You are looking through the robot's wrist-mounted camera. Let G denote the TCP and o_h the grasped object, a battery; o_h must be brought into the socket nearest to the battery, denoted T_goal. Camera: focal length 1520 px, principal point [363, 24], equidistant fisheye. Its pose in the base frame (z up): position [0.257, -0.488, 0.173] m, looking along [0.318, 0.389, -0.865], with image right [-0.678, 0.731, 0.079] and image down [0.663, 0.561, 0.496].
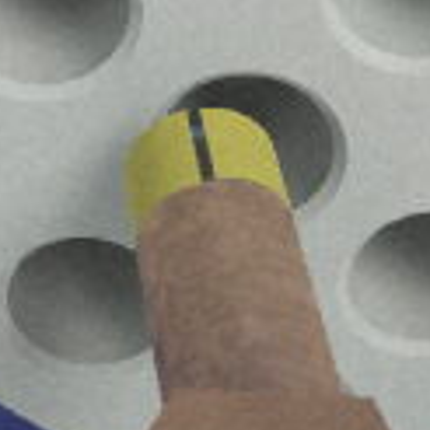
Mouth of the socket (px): [245, 158]
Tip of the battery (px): [199, 165]
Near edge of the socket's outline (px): [245, 81]
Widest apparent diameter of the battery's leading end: 152 px
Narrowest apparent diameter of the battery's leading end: 115 px
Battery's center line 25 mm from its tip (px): [243, 362]
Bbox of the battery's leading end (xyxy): [123, 105, 274, 222]
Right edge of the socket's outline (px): [335, 158]
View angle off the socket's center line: 35°
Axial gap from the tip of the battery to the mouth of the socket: 2.9 mm
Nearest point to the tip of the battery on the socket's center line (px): [245, 175]
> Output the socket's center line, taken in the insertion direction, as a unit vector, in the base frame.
[0.00, 0.00, -1.00]
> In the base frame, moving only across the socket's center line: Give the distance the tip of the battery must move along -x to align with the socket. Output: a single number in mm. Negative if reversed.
1.9
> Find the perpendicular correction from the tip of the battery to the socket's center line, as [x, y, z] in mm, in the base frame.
[-1.9, 4.1, 0.0]
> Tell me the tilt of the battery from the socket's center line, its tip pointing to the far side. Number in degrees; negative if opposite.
-5
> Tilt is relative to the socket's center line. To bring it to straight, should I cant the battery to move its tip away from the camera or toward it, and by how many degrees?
Tip away from the camera, 5°
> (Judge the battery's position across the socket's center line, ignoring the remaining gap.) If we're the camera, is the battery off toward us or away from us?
toward us
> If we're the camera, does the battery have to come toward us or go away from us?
away from us
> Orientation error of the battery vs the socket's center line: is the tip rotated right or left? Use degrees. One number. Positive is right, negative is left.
-9
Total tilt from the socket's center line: 10°
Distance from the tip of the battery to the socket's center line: 4.5 mm
